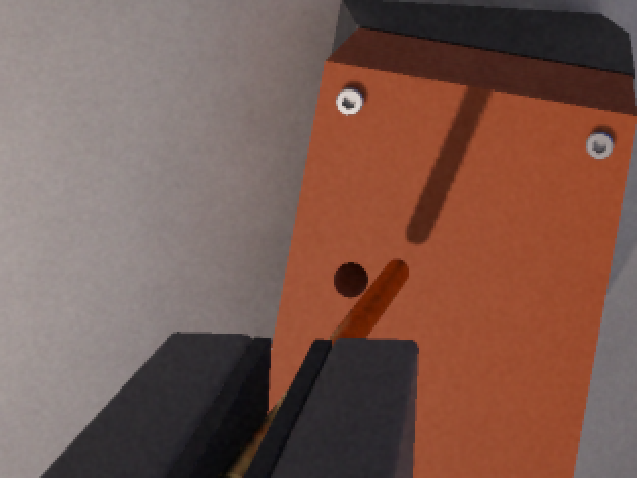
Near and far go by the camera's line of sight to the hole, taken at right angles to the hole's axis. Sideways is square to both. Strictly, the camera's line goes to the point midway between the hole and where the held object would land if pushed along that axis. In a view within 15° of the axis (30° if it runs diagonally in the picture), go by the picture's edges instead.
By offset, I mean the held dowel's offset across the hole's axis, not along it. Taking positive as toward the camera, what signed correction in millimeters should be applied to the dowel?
-7.2 mm

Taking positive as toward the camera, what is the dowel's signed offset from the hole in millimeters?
+7.2 mm

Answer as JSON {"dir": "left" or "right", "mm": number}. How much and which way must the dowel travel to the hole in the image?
{"dir": "left", "mm": 6.3}

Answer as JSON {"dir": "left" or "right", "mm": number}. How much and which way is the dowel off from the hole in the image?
{"dir": "right", "mm": 6.3}

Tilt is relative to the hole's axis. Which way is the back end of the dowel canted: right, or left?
It's canted left.

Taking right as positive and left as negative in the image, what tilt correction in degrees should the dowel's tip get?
-7.1°

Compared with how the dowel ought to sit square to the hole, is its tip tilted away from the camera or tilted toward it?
Away from the camera

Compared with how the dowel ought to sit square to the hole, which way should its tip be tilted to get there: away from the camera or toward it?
Toward it
